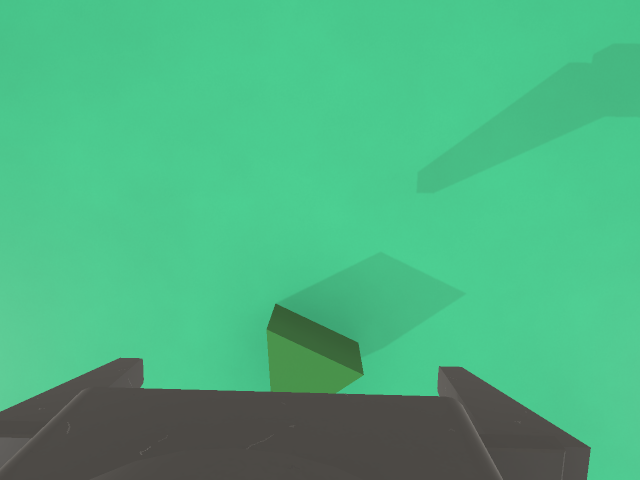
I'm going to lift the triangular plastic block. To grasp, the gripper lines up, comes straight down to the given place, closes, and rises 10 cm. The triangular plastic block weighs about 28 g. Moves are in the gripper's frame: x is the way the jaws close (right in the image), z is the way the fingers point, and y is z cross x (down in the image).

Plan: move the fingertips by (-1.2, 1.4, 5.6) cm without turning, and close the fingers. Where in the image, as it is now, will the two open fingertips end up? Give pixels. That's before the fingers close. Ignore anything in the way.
(165, 345) and (380, 351)

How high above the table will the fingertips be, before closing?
1.9 cm

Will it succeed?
Yes

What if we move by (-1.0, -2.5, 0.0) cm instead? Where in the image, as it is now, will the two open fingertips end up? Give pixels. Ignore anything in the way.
(110, 295) and (411, 302)

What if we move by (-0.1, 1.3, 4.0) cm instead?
(179, 357) and (412, 363)
